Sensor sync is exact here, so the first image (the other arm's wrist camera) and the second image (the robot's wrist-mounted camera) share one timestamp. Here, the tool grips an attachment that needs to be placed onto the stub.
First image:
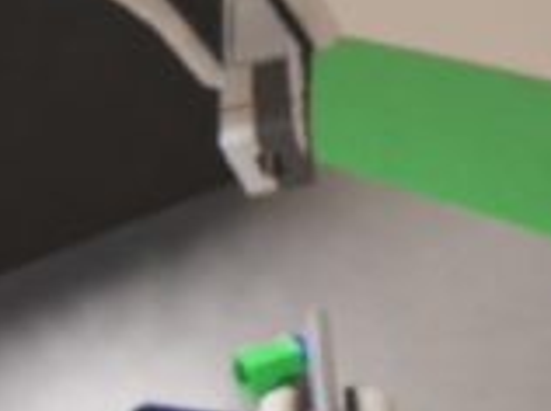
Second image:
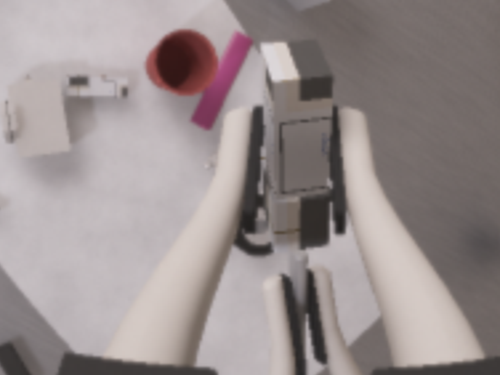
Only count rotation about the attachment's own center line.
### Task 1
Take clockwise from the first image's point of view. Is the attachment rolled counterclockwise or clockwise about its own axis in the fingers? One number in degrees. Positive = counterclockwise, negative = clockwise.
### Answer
-11
